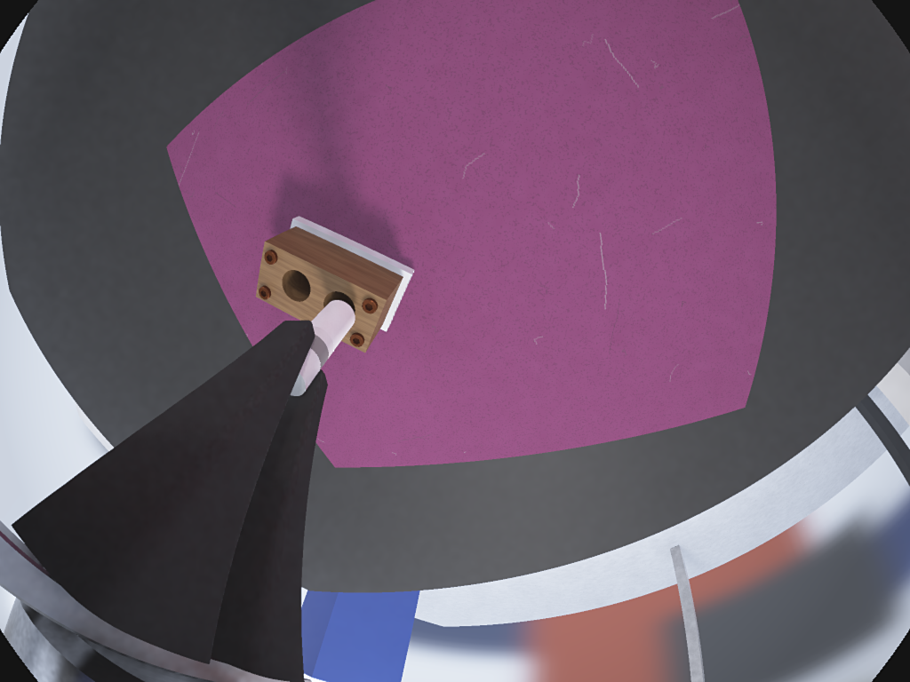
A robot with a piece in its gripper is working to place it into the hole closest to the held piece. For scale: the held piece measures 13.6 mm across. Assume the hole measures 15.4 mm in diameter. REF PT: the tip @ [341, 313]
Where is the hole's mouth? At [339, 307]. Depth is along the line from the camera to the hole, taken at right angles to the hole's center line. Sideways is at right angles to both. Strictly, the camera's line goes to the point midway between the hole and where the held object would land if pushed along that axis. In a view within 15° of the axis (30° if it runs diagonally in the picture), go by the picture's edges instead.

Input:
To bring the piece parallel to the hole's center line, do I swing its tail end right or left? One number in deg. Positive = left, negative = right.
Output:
0.4
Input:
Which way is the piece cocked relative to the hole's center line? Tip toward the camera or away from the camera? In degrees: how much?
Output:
Toward, 0.4°
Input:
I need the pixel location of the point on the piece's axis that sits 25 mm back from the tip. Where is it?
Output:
[313, 346]
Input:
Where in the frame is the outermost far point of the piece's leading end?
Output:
[333, 322]
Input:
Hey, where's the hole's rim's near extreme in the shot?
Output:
[348, 296]
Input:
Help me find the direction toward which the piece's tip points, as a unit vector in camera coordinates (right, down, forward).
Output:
[0.13, -0.53, 0.84]
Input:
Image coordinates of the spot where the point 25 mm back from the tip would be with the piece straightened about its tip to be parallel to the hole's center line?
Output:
[313, 345]
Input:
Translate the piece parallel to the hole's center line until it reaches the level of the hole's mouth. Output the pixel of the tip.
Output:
[346, 307]
